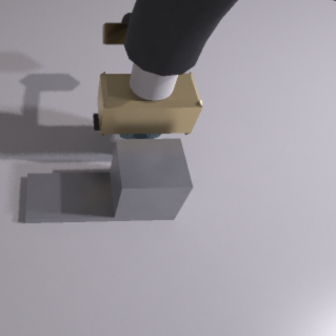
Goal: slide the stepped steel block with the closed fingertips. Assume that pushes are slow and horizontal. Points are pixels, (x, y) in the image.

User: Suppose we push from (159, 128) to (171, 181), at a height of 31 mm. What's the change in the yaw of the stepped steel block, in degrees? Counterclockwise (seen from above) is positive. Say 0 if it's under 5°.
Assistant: -21
